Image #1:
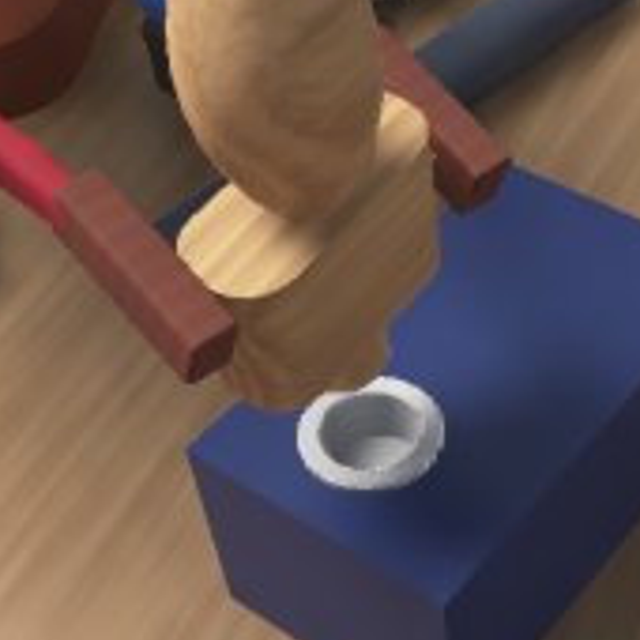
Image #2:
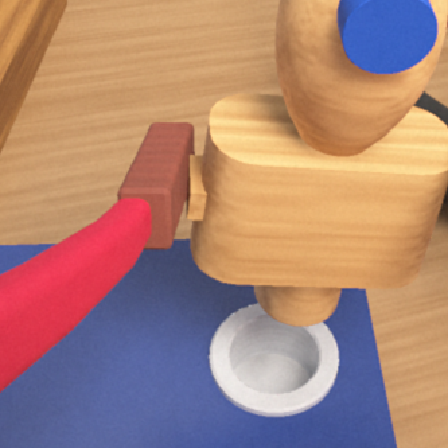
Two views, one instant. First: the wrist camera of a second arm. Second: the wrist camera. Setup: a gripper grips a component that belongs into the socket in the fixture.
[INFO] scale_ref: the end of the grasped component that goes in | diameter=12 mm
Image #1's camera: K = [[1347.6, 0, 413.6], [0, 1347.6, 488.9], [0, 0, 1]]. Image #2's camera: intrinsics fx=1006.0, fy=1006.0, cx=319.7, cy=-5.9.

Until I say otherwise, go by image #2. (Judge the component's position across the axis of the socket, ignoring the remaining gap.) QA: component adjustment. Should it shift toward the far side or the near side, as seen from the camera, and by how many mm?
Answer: Far side, 0.9 mm
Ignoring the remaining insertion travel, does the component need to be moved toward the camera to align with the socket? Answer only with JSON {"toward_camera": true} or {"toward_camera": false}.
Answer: {"toward_camera": false}
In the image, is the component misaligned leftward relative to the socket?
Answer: No
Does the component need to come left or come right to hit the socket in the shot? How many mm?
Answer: Left, 2.2 mm
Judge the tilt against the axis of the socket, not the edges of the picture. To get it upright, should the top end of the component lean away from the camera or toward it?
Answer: toward
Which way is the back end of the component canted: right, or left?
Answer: It's canted right.
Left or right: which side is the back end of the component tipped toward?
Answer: Right
